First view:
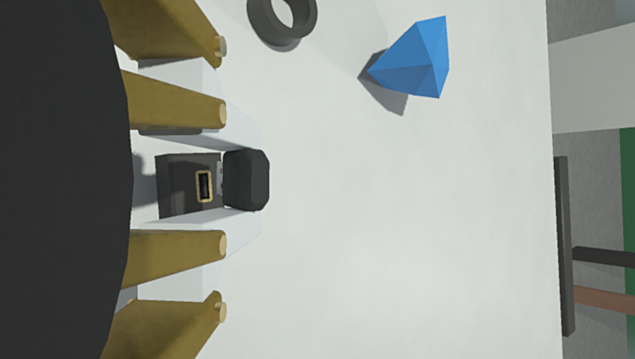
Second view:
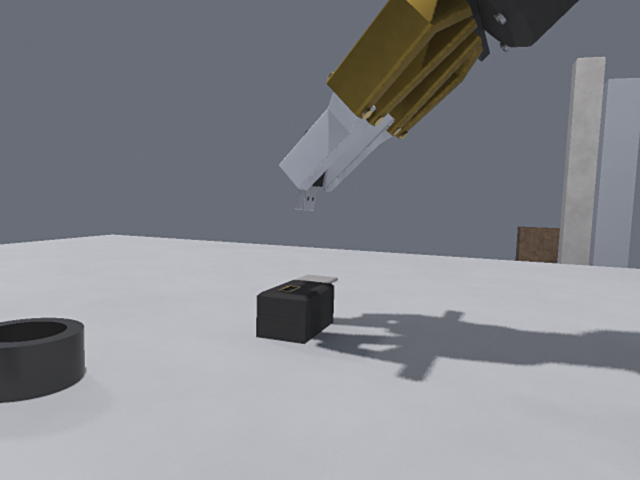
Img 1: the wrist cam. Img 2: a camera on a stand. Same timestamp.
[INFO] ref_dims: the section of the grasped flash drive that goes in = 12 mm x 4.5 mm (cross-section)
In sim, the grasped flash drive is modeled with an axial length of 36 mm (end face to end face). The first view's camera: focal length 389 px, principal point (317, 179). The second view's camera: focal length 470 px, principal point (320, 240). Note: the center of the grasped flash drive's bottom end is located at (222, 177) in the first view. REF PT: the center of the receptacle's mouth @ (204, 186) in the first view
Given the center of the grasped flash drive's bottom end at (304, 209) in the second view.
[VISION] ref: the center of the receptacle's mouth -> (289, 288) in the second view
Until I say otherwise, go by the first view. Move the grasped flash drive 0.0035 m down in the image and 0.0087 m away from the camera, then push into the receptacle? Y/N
No. Swing the grasped flash drive's rear end 7 degrees away from the camera, pivoting on its tip. Twist it 4 degrees counterclockwise, as seen from its rear end. Then make that move, and push it straight in.
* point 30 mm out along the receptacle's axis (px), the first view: (232, 187)
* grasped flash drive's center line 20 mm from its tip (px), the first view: (241, 179)
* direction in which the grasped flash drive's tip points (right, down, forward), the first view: [-0.51, -0.03, 0.86]
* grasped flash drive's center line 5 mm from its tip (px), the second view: (306, 199)
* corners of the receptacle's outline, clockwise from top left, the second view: (280, 290), (290, 286), (298, 287), (289, 291)
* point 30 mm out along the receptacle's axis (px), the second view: (291, 228)
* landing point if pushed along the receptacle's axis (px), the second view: (302, 291)
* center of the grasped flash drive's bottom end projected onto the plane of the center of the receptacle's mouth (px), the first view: (185, 178)
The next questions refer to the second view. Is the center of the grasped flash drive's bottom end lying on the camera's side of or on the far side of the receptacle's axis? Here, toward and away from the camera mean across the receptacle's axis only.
camera's side
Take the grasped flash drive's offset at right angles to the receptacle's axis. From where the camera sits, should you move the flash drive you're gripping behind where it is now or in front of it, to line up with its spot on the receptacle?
Behind
